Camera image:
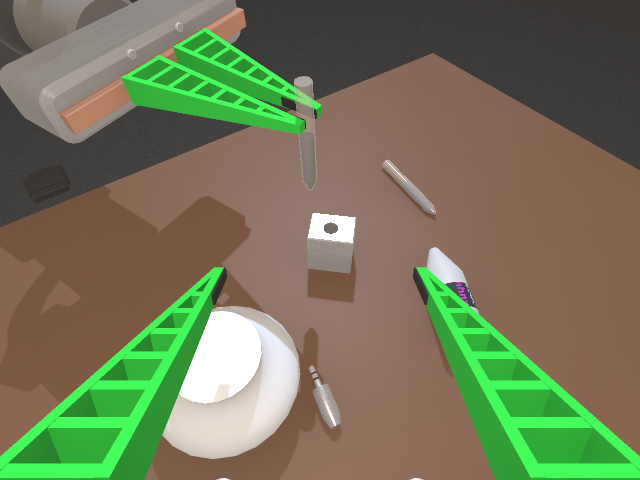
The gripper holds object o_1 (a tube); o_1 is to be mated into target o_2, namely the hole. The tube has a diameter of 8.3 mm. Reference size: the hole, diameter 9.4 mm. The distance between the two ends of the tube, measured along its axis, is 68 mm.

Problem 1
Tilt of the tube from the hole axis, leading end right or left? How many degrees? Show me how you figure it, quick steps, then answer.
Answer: Leading end at (310, 189)
50 mm back along its center line: (305, 116)
If it were straight, that would be at (308, 115)
The difference has a component of 3.2 px left
At about 2.09 px/mm, that's 3.2 / 2.09 = 1.5 mm
Its upper end leans asin(1.5 / 50) = 2° that way, so its leading end points right
Answer: 2° right

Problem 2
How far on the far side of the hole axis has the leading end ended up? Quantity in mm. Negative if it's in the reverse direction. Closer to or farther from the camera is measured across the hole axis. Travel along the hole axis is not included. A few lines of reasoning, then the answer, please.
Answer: Leading end at (310, 189), hole at (330, 228)
Gap along the axis ≈ 39.4 mm
Pushed straight in, it lands at (311, 231)
Its miss has a component of 4.1 px closer to the camera
Scale that way ≈ 1.17 px/mm
Offset = 4.1 / 1.17 = 3.5 mm
Answer: -3.5

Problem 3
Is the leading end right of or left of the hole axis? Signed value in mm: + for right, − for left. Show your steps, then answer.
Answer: Leading end at (310, 189), hole at (330, 228)
Gap along the axis ≈ 39.4 mm
Pushed straight in, it lands at (311, 231)
Its miss has a component of 19.5 px left
Scale that way ≈ 1.5 px/mm
Offset = 19.5 / 1.5 = 13.0 mm
Answer: -13.0

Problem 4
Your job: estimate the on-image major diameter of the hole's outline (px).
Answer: 14

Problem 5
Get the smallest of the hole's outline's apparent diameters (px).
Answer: 11

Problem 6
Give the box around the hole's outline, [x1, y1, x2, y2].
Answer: [323, 222, 337, 233]

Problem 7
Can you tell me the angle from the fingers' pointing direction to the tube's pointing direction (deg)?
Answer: 90
